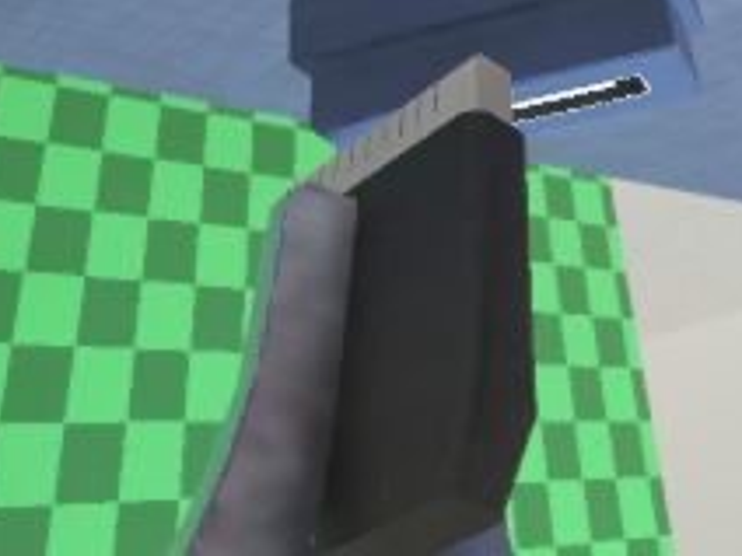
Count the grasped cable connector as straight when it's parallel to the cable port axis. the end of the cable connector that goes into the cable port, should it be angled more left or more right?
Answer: left
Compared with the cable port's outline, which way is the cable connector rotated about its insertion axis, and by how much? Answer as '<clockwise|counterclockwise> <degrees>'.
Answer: counterclockwise 26
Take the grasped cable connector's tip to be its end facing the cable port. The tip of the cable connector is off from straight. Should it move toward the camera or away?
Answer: toward
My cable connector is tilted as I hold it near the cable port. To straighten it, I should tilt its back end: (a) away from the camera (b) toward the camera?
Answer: a
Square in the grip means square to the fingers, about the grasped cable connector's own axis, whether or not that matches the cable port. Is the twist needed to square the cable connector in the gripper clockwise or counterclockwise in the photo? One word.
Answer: counterclockwise
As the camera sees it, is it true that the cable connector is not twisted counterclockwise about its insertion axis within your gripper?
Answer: Yes
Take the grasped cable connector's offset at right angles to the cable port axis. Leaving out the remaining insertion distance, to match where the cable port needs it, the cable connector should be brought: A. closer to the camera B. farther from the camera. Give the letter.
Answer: B
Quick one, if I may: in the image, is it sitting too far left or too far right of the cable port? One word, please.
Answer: left
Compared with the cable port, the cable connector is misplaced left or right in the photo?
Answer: Left
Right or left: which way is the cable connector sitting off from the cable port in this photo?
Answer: left
